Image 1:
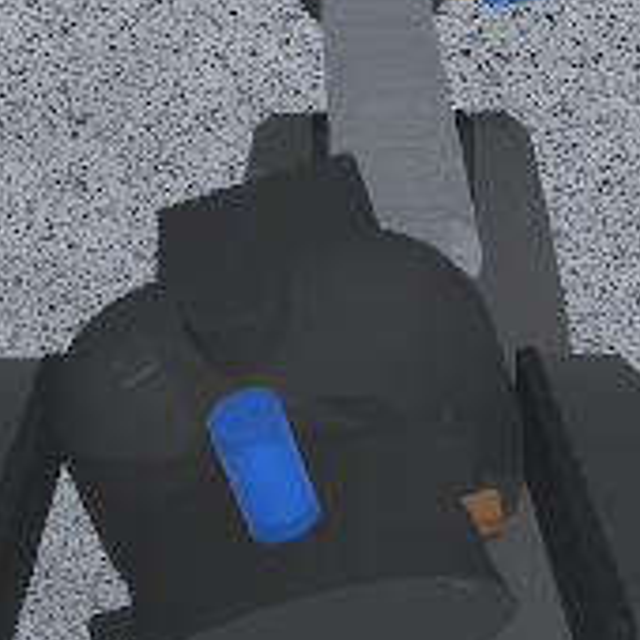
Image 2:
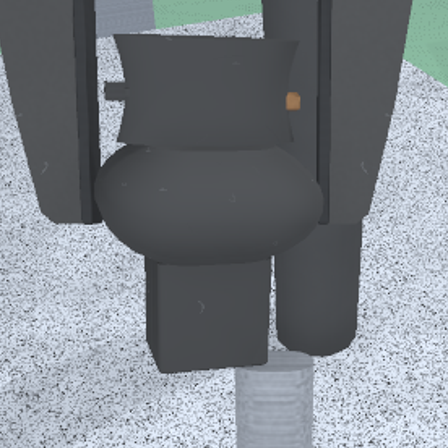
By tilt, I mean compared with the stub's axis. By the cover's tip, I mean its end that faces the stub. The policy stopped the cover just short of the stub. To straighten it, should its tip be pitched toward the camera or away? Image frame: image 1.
Its tip should be pitched away from the camera.

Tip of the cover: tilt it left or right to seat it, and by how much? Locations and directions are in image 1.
Right by 2°

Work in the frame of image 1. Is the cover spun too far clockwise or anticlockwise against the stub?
anticlockwise

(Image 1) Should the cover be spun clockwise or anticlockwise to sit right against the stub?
clockwise

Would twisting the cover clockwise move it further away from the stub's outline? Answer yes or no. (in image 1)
No

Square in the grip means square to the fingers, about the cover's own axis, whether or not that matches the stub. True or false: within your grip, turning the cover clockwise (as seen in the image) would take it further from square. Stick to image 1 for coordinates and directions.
False

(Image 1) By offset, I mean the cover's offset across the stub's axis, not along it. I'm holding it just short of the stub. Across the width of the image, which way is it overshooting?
To the left.

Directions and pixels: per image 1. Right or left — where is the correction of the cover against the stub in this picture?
Right

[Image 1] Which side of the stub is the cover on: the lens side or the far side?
the lens side

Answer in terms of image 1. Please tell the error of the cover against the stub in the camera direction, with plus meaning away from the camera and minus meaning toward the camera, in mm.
-2 mm
